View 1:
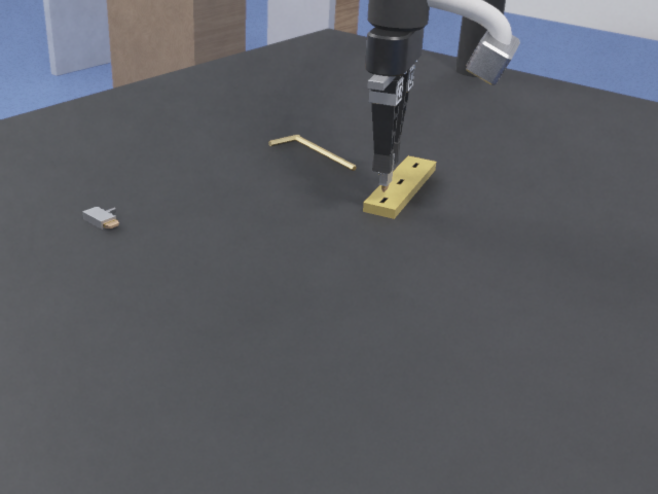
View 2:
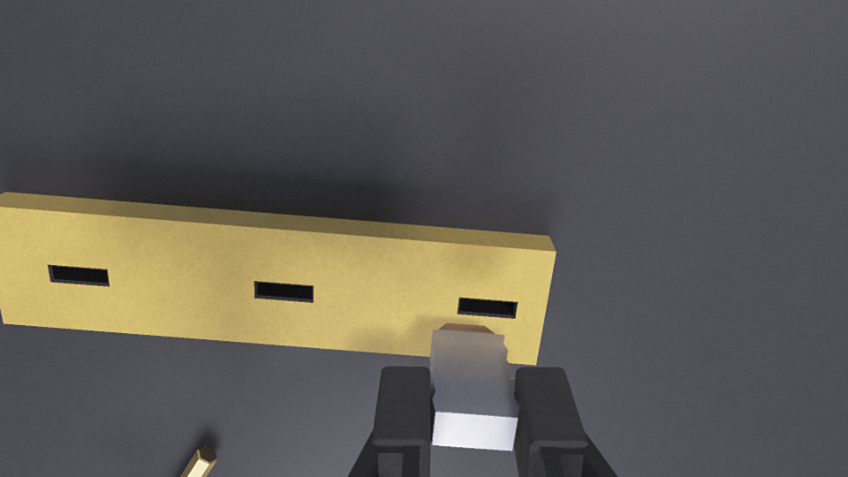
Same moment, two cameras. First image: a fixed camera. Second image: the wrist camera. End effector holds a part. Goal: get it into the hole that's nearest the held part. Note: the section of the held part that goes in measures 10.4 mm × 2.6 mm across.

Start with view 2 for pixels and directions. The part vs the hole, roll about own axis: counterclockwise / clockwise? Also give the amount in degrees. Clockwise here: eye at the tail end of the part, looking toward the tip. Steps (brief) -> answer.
Across its tip, its midline runs from (446, 327) to (484, 329)
Matched to the hole, that would run from (446, 327) to (484, 329)
So it's rolled about 0°
Final answer: 0°

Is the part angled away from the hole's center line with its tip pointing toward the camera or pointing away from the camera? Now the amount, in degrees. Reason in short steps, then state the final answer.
Tip at (465, 328)
20 mm back along its center line: (471, 393)
If it were straight, that would be at (470, 393)
The difference has a component of 0.1 px away from the camera
At about 5.18 px/mm, that's 0.1 / 5.18 = 0.0 mm
Its tail end leans asin(0.0 / 20) = 0° that way
Final answer: 0°

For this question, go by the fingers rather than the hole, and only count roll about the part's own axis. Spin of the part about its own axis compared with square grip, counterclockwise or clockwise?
Clockwise

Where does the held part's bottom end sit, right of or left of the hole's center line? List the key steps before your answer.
Tip at (465, 328), hole at (487, 308)
Gap along the axis ≈ 6.2 mm
Pushed straight in, it lands at (463, 312)
Its miss has a component of 23.8 px left
Scale that way ≈ 5.05 px/mm
Offset = 23.8 / 5.05 = 4.7 mm
Final answer: Left

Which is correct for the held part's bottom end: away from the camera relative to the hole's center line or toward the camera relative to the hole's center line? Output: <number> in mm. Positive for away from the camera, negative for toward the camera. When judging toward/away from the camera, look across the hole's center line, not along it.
0.3
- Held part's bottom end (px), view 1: (384, 190)
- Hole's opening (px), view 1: (383, 200)
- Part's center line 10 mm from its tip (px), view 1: (386, 178)
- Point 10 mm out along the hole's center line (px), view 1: (385, 188)
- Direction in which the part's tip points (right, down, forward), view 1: [-0.05, 0.88, 0.48]
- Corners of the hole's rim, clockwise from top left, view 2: (461, 299), (515, 303), (513, 316), (459, 312)
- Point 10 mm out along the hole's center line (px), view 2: (491, 334)
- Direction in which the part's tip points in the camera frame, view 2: [0.02, -0.38, 0.92]
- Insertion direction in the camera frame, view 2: [0.02, -0.38, 0.92]
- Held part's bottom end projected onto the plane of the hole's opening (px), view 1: (384, 197)
